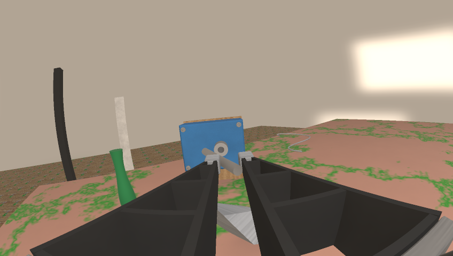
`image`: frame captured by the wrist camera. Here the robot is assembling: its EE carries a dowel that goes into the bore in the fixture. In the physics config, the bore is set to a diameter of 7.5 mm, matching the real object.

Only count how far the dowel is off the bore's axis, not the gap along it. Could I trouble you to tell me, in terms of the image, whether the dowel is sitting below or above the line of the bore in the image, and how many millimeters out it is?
Above, 7.9 mm

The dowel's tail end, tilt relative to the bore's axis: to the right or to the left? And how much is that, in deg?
24° right

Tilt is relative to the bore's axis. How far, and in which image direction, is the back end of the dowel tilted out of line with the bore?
24° to the right

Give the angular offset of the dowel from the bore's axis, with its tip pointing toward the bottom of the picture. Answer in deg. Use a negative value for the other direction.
3

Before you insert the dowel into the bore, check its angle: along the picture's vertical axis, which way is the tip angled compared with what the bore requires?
Down

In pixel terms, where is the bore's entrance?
(220, 149)

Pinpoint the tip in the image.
(205, 151)

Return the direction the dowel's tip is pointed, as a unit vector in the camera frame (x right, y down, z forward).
[-0.41, -0.06, 0.91]

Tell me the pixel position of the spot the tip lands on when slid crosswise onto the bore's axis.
(220, 159)

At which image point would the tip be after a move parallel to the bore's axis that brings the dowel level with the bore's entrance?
(208, 143)
